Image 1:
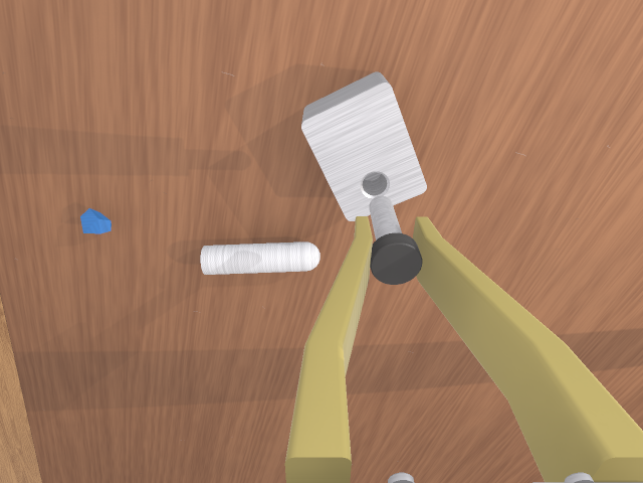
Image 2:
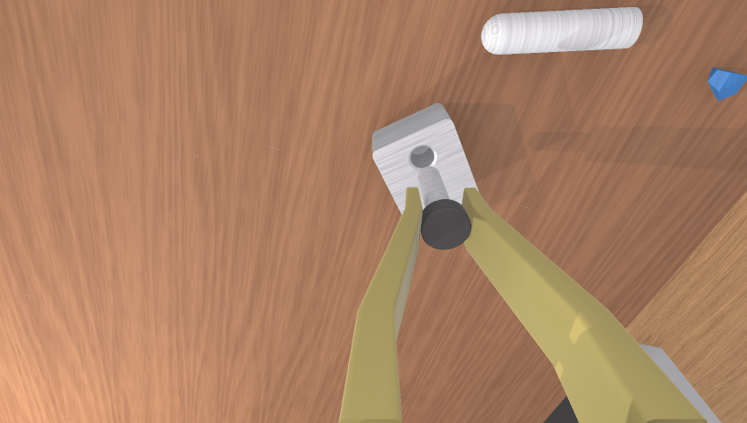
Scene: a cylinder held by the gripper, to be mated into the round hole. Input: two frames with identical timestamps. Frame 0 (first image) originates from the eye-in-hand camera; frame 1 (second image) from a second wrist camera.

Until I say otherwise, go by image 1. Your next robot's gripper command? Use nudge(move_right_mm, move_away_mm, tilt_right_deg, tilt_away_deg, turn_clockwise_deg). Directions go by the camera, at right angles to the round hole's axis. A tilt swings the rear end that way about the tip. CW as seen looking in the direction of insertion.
nudge(0.2, -0.3, 0, 0, 0)
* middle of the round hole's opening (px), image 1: (374, 185)
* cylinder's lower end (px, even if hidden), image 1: (380, 205)
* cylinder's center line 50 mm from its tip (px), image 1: (394, 258)
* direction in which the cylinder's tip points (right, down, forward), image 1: [0.00, -0.54, 0.84]
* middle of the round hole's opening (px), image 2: (422, 158)
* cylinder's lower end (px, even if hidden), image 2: (428, 175)
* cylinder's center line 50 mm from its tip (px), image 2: (444, 224)
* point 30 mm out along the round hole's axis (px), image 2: (429, 180)
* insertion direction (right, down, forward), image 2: [-0.01, -0.52, 0.85]
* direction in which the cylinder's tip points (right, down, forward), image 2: [-0.02, -0.51, 0.86]
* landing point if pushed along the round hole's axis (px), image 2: (422, 157)
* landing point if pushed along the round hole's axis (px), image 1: (374, 185)
